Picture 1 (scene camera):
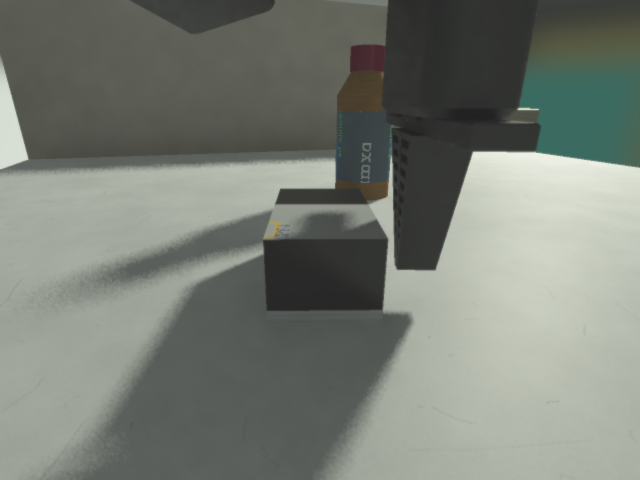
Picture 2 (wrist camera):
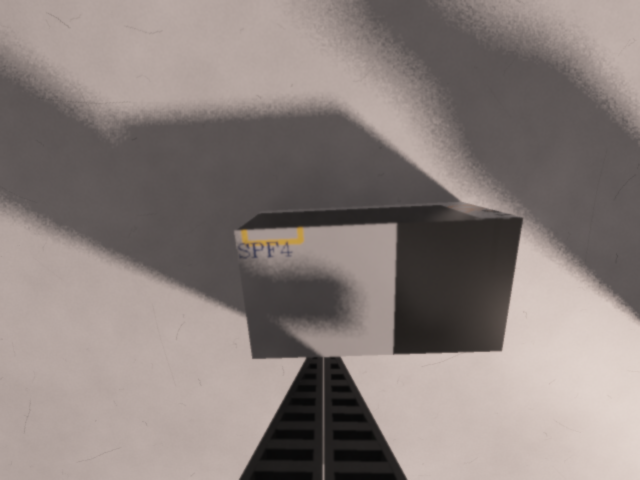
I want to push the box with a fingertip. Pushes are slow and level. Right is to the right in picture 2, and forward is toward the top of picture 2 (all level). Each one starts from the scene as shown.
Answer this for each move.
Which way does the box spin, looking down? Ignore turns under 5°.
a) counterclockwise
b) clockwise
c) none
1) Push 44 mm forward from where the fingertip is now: b
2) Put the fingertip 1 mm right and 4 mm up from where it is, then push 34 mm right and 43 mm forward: a
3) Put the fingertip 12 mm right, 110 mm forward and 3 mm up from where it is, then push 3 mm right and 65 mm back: c
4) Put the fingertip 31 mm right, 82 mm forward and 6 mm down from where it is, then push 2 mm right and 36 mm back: b
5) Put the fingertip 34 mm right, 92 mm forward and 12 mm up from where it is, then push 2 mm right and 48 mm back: b
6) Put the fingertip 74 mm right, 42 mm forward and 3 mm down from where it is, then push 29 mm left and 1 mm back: c
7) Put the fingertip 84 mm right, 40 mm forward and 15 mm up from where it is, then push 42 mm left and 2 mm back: c
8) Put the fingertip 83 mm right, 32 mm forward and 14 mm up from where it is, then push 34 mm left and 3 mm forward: c
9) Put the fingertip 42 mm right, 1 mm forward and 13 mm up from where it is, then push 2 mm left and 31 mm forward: a
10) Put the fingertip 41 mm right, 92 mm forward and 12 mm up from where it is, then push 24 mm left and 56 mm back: b
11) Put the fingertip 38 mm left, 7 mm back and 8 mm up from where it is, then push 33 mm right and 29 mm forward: b
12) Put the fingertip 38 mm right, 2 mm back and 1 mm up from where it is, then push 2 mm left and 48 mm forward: a
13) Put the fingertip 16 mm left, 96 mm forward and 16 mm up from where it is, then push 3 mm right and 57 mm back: a
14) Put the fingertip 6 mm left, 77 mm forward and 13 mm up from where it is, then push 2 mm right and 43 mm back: a
